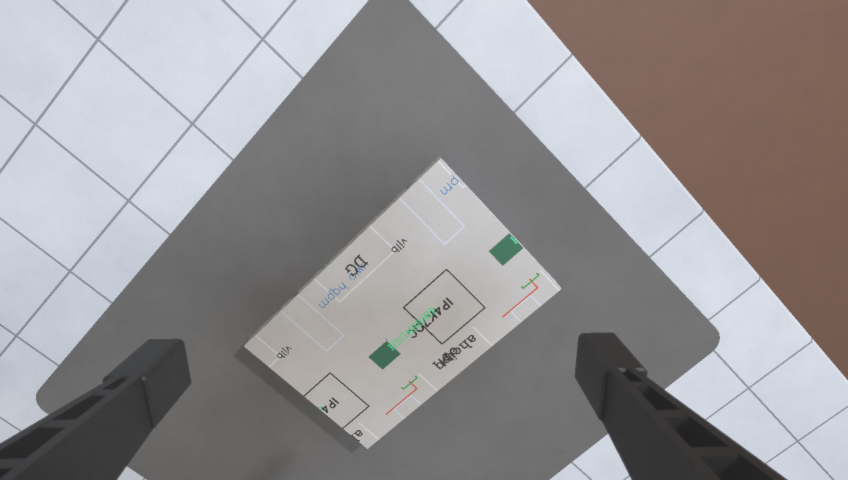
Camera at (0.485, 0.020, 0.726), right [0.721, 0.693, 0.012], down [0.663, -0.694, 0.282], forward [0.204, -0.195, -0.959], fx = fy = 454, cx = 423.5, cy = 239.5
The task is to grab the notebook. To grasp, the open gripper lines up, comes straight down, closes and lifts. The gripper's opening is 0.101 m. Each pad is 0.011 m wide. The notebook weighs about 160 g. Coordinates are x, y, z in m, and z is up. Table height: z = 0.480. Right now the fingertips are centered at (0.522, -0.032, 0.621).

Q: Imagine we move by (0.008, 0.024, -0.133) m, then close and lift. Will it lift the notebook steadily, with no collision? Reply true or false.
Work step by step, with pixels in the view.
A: Open fingertips: (348, 208) and (537, 206)
Their height above the table: 0.008 m
Way in: clear.
The fingers overlap it by 0.005 m from their tips.
They meet a corner or a slope.
That's too steep for friction to hold.
Answer: false

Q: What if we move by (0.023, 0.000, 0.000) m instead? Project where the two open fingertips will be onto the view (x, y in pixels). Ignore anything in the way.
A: (257, 412) and (629, 406)

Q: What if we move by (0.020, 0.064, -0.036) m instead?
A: (415, 209) and (731, 205)
